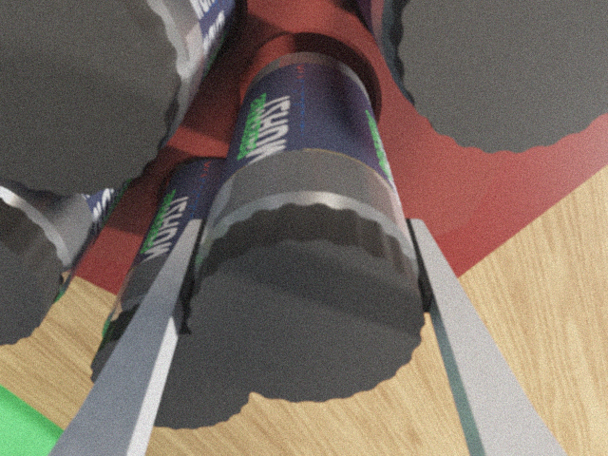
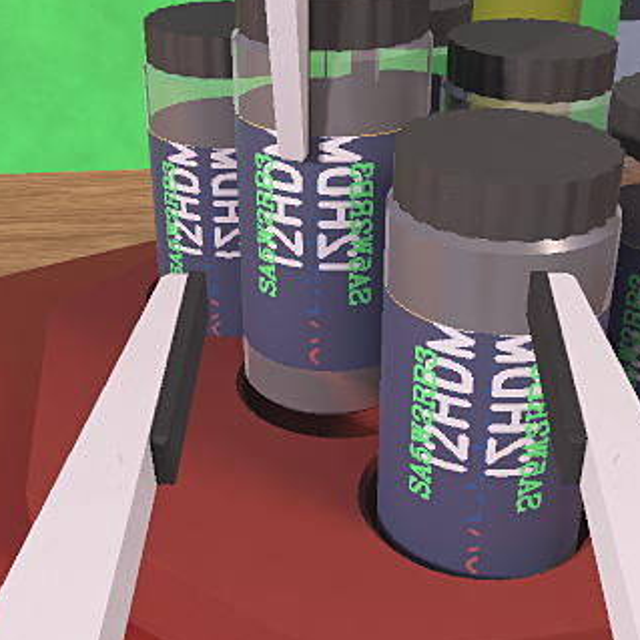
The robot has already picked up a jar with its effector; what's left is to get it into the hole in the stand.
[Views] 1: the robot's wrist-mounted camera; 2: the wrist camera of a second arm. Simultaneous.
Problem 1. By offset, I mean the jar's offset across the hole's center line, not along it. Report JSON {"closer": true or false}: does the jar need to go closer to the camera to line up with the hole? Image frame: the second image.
{"closer": true}
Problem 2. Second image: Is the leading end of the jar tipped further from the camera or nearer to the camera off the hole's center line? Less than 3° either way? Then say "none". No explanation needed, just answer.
none
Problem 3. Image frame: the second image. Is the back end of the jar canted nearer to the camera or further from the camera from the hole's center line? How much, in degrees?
0°
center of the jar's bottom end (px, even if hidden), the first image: [305, 116]
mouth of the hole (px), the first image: [305, 108]
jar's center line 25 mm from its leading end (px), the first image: [305, 143]
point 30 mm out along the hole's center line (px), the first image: [305, 140]
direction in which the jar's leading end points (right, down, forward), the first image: [0.00, -0.58, 0.81]
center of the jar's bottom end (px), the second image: [331, 370]
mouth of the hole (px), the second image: [339, 378]
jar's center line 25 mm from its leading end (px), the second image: [331, 295]
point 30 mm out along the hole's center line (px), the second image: [339, 288]
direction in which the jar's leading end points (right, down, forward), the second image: [-0.02, 0.89, 0.46]
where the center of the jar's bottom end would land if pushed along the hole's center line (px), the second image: [331, 377]
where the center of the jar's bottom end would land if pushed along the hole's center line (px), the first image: [305, 113]
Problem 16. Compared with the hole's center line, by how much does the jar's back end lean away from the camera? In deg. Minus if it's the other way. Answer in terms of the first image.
0
